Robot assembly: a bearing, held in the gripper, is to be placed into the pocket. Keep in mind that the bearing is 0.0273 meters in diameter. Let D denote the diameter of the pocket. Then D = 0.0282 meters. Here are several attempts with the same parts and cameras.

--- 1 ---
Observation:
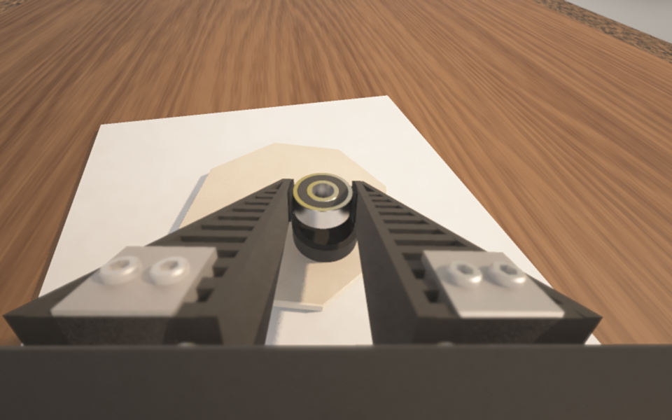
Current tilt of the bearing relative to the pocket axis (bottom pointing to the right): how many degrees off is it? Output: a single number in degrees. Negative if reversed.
+1

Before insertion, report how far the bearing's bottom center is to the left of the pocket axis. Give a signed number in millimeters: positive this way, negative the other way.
+2.4

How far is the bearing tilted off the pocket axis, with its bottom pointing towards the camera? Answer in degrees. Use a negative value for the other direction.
+6

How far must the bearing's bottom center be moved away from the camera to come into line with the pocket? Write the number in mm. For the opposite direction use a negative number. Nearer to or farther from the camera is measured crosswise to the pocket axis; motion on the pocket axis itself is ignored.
0.0
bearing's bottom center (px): (322,207)
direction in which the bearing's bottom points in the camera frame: [-0.06, 0.72, 0.70]

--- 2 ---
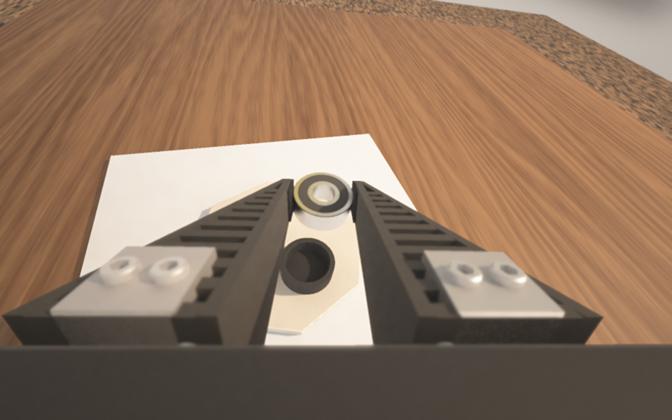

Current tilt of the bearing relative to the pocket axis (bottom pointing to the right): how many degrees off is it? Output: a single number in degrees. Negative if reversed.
0

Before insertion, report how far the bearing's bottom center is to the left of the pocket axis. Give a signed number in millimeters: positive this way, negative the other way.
-3.6

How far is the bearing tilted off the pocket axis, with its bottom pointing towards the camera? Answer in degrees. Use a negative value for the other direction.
0

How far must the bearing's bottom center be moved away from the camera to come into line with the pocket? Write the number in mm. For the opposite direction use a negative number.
-1.1
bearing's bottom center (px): (321,207)
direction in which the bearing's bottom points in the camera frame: [-0.13, 0.62, 0.78]
